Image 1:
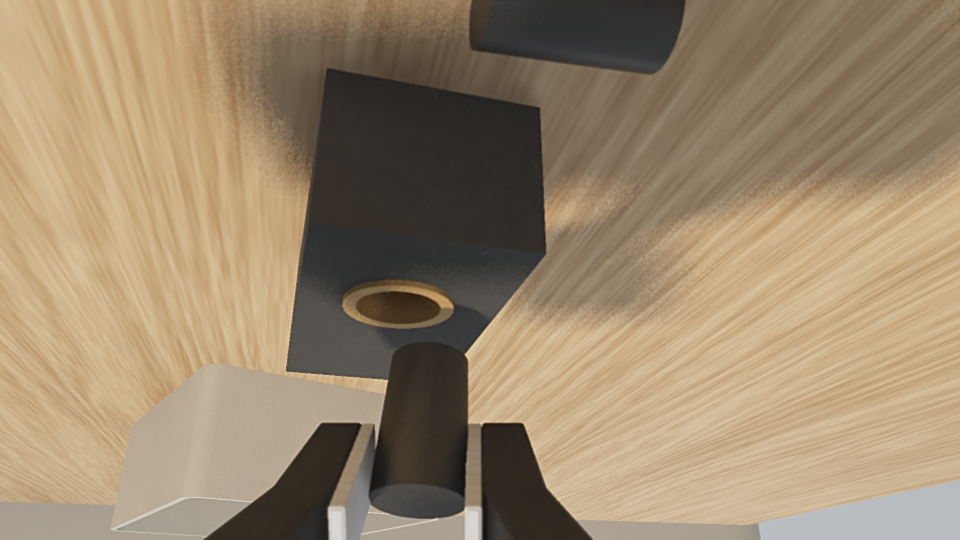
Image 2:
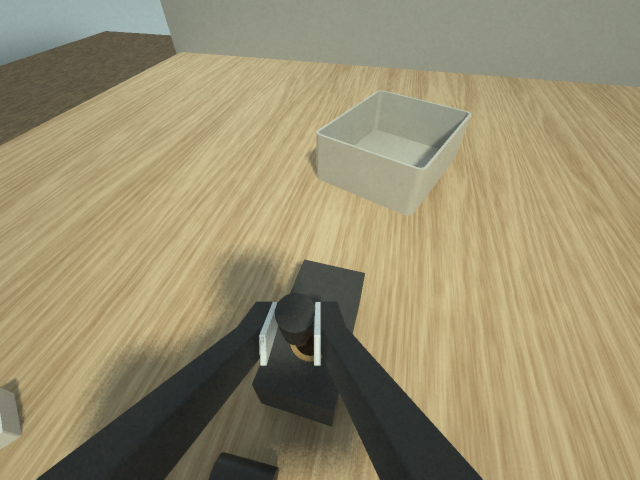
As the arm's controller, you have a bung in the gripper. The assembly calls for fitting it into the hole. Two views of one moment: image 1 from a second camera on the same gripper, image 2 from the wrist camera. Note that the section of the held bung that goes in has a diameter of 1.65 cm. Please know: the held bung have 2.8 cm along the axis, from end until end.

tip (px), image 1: (430, 361)
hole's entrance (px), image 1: (398, 308)
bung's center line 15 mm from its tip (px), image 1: (423, 432)
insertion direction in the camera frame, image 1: [0.00, -0.90, 0.43]
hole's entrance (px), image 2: (311, 339)
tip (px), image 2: (297, 329)
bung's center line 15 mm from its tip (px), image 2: (296, 321)
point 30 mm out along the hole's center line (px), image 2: (309, 311)
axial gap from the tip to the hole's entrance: 11.4 mm
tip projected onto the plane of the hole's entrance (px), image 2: (298, 339)
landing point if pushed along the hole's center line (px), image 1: (431, 308)

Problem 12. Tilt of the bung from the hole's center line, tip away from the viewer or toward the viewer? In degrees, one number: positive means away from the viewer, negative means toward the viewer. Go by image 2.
11

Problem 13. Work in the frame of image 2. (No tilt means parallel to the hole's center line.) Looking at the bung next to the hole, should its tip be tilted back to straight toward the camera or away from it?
Its tip should be tilted back toward the camera.

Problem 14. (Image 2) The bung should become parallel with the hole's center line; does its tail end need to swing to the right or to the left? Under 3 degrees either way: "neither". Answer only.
neither

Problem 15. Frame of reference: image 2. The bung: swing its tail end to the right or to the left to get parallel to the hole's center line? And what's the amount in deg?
1 degree left
